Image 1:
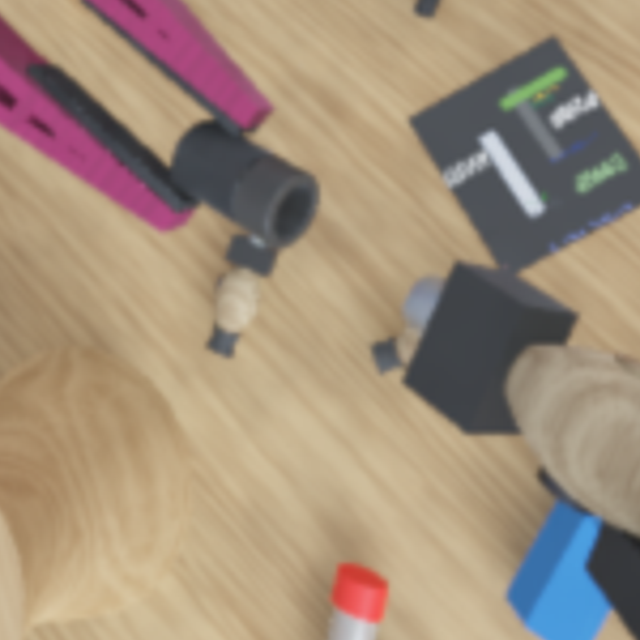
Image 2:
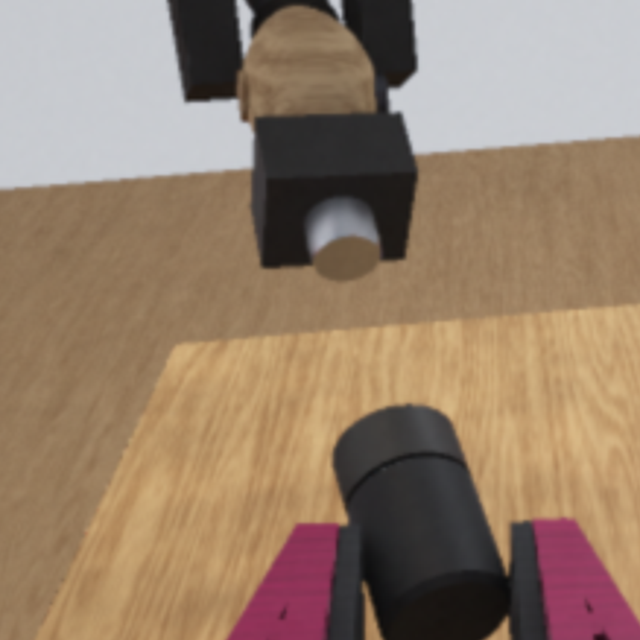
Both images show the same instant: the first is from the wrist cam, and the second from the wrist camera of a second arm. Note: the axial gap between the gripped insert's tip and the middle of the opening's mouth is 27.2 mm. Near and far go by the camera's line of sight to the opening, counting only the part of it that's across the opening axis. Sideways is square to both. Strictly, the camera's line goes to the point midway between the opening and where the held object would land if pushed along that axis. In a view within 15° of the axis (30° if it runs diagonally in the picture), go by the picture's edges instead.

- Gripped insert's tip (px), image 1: (421, 299)
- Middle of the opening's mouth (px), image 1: (294, 212)
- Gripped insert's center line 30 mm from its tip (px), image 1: (615, 436)
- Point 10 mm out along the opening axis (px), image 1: (342, 241)
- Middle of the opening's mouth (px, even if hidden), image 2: (393, 445)
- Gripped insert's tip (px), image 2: (347, 259)
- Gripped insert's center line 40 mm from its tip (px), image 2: (299, 45)
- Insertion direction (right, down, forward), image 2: [0.31, 0.68, -0.67]
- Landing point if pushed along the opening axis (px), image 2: (401, 421)
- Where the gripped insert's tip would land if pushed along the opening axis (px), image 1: (280, 213)
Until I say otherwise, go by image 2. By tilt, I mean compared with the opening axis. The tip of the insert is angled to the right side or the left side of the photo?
It is angled to the left side.
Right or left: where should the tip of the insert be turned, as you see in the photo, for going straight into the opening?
right
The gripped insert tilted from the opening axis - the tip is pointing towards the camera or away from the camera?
Away
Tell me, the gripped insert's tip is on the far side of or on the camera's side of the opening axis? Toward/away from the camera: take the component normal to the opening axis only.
Camera's side
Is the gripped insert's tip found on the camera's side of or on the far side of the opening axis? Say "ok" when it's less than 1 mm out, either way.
Camera's side
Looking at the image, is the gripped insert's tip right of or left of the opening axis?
Right
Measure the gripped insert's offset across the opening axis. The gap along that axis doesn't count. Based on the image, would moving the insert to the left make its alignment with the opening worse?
No
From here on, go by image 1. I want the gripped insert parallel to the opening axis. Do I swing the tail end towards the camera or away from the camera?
Away
